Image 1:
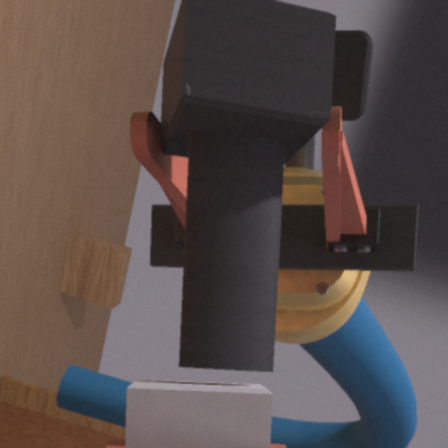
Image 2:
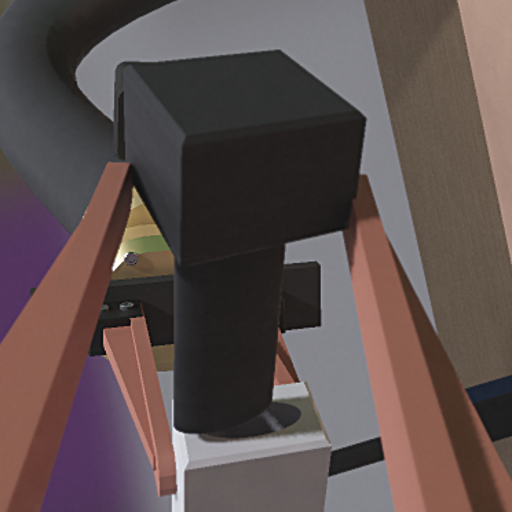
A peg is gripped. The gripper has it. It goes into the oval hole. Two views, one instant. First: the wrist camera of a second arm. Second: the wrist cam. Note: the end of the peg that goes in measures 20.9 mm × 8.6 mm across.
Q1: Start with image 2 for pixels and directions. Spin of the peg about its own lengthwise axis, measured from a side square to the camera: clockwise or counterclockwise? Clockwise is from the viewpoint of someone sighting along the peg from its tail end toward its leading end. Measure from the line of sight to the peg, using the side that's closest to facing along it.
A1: counterclockwise

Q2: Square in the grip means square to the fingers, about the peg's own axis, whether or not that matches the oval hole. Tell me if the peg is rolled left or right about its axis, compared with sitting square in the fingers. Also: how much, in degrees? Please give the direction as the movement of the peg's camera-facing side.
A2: 24 degrees right

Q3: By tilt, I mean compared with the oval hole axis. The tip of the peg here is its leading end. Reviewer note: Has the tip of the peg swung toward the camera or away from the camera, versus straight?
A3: The tip has swung 2° away from the camera.

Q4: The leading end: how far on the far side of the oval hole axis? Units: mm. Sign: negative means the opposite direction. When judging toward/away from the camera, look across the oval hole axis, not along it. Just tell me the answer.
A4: -1.2

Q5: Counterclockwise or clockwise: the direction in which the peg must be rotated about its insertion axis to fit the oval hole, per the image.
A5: clockwise

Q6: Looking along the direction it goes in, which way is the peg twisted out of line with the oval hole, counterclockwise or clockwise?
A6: It's twisted 12° counterclockwise out of line.
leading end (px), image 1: [226, 369]
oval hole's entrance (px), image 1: [200, 383]
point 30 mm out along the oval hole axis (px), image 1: [206, 241]
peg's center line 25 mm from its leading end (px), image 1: [232, 252]
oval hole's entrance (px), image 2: [250, 419]
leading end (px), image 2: [224, 411]
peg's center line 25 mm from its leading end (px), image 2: [229, 311]
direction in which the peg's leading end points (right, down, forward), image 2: [-0.07, 0.90, 0.43]
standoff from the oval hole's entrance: 3.2 mm
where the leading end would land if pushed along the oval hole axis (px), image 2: [223, 423]
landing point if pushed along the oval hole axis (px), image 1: [226, 384]

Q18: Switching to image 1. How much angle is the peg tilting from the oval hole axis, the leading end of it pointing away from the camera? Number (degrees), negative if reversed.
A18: -2

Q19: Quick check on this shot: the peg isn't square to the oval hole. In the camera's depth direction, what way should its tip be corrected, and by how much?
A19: Away from the camera, 2°
